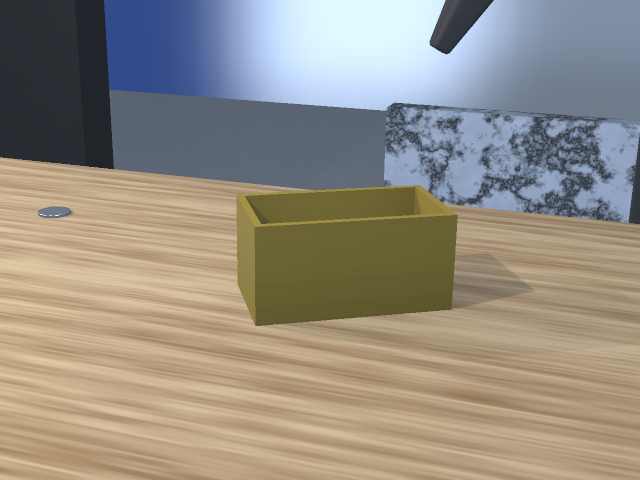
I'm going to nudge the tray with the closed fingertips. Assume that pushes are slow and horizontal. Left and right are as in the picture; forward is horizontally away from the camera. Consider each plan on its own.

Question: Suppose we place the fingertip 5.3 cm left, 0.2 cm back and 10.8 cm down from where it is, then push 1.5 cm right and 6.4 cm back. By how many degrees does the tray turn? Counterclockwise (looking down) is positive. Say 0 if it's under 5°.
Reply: -22

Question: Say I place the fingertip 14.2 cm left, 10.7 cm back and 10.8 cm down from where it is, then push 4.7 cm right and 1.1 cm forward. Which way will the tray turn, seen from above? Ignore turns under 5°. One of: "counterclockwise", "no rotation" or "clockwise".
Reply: no rotation

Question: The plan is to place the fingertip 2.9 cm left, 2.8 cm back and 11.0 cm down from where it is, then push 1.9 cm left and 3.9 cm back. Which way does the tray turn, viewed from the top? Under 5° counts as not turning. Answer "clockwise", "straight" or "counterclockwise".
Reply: clockwise

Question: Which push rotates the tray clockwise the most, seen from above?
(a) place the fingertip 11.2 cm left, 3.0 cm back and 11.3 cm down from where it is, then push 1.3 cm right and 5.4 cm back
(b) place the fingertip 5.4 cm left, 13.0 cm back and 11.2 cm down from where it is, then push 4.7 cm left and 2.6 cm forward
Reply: (b)

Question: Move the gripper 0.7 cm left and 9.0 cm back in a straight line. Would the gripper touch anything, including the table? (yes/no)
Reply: no

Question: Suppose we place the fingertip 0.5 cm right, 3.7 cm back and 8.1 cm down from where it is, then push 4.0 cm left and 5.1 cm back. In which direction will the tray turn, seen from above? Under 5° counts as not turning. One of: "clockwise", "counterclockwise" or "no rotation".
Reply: clockwise

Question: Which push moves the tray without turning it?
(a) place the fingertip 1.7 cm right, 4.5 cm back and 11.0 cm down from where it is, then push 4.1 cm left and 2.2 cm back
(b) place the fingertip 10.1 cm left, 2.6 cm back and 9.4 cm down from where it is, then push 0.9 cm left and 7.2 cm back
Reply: (a)

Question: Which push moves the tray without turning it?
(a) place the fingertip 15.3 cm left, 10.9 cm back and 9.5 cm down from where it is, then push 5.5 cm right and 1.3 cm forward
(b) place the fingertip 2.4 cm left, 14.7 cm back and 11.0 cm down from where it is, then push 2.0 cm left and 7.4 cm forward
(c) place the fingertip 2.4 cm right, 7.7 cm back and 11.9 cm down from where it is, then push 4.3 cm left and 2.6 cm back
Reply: (a)
